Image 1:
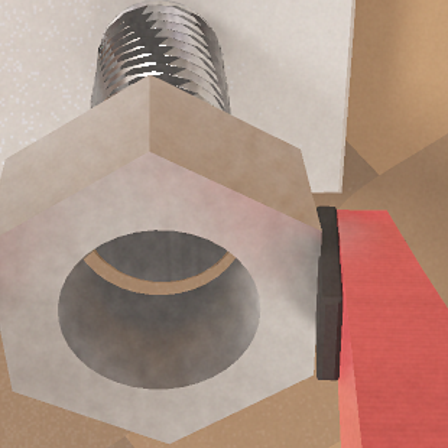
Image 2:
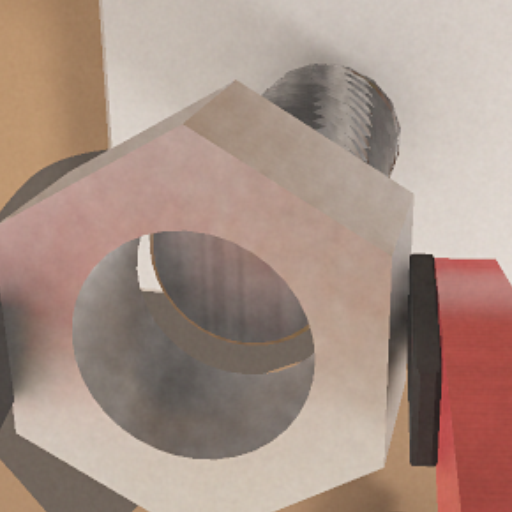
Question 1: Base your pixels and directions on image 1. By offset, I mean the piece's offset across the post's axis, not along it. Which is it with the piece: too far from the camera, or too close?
Too close to the camera, 1.1 mm.
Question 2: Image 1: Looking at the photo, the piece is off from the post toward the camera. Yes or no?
Yes
